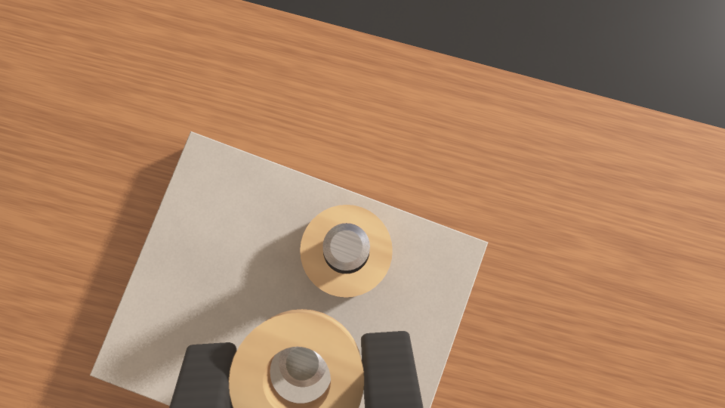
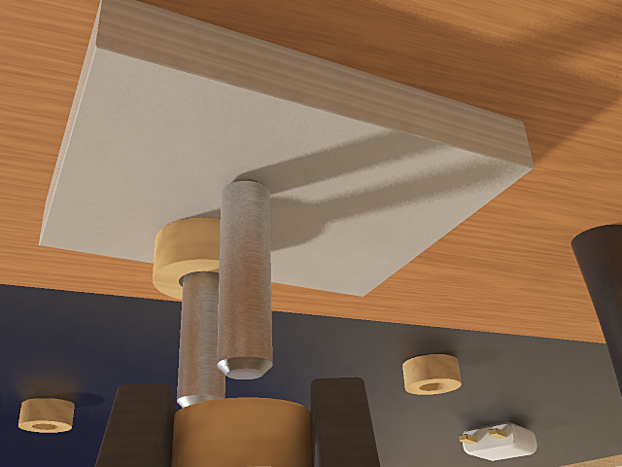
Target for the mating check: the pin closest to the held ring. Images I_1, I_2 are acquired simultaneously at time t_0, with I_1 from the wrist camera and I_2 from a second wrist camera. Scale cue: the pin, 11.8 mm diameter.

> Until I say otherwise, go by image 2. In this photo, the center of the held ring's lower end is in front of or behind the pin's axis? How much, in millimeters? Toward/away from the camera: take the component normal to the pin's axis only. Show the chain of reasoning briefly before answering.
Leading end at (243, 415), pin at (244, 374)
Gap along the axis ≈ 8.7 mm
Pushed straight on, it lands at (243, 373)
Its miss has a component of 0.6 px toward the viewer
Scale that way ≈ 1.42 px/mm
Offset = 0.6 / 1.42 = 0.4 mm
Answer: In front, 0.4 mm
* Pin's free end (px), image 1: (302, 363)
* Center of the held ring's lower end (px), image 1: (301, 371)
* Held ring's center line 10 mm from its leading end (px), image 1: (297, 379)
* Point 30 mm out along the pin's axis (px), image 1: (291, 387)
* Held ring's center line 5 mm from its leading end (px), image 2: (243, 440)
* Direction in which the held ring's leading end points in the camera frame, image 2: [-0.04, -0.88, 0.48]
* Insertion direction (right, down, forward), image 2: [-0.04, -0.88, 0.48]
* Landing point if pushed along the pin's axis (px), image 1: (303, 365)

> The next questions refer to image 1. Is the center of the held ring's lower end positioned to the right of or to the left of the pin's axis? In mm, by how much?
Right, 0.3 mm
